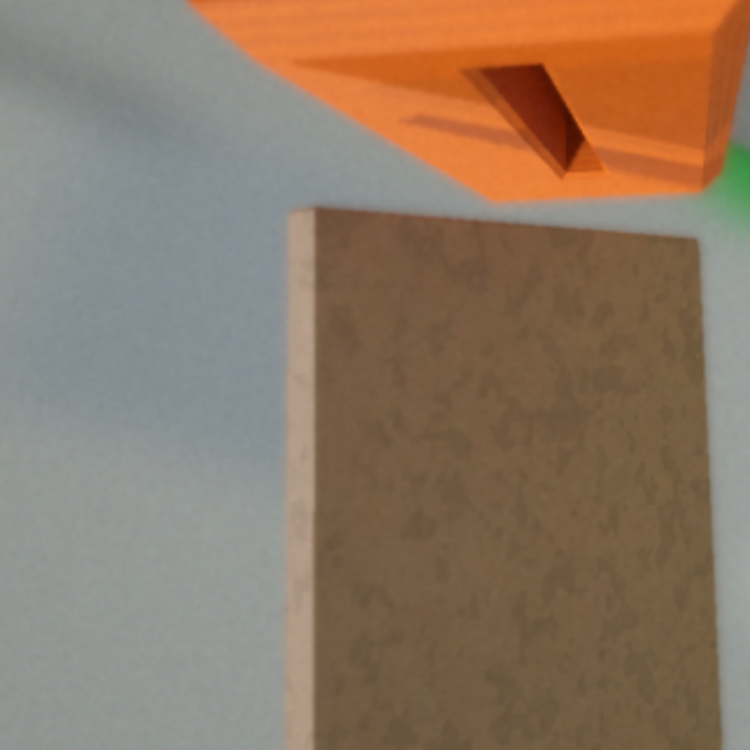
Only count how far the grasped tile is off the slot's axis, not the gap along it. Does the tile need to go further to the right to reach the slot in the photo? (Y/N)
Y
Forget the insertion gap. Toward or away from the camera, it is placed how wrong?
Too much toward the camera
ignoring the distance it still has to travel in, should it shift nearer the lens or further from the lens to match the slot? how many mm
further from the lens, 1 mm
